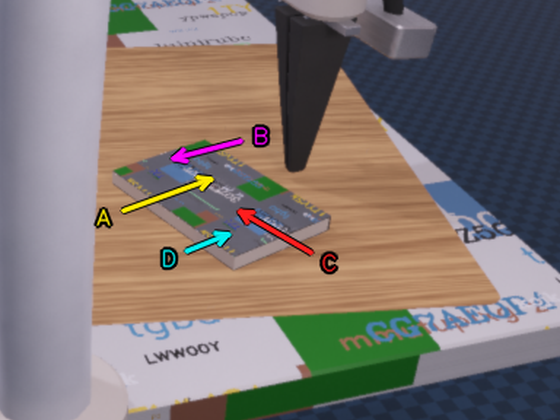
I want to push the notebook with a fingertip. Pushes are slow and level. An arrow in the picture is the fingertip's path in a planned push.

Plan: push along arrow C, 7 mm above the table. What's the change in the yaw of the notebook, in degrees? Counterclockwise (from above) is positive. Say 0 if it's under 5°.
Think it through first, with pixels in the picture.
The push goes from (311, 252) to (240, 211).
In the picture, it goes mostly left.
The center of mass is at (217, 199).
The push's line passes through the center of mass.
Pushing left, through the center of mass, slides it with almost no turn.
Answer: 0
